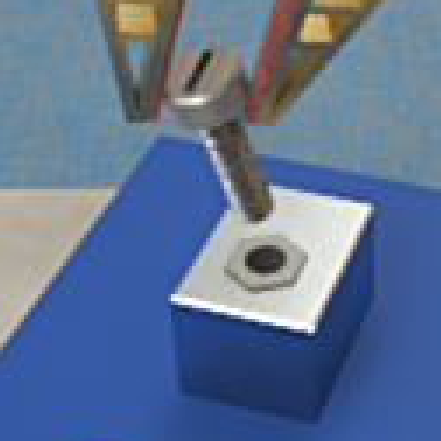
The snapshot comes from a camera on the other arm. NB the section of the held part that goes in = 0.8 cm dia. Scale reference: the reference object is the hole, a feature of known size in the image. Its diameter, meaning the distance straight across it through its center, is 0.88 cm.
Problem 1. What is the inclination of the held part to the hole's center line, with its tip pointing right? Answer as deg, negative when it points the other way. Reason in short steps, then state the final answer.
Tip at (255, 209)
30 mm back along its center line: (211, 100)
If it were straight, that would be at (248, 82)
The difference has a component of 37.9 px left
At about 5.63 px/mm, that's 37.9 / 5.63 = 6.7 mm
Its rear end leans asin(6.7 / 30) = 13° that way, so its tip points right
So: 13
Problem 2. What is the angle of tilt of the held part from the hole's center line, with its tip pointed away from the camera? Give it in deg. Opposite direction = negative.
7
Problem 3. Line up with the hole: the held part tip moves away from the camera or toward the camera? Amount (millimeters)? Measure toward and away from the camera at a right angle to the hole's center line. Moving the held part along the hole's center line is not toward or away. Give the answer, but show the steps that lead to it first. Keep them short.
Tip at (255, 209), hole at (266, 259)
Gap along the axis ≈ 16.2 mm
Pushed straight in, it lands at (259, 271)
Its miss has a component of 11.6 px toward the camera
Scale that way ≈ 3.36 px/mm
Offset = 11.6 / 3.36 = 3.5 mm
So: away, 3.5 mm
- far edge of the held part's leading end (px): (254, 195)
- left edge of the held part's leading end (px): (236, 213)
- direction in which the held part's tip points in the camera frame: [0.16, 0.72, 0.68]
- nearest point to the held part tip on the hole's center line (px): (262, 197)
